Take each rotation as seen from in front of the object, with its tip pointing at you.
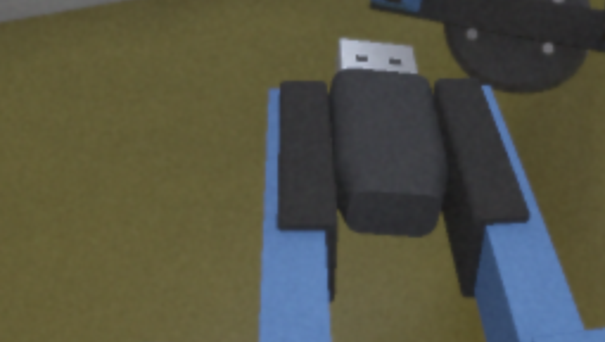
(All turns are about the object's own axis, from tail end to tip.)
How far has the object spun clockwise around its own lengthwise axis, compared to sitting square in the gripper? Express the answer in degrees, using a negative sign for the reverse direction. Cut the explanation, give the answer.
-6.8
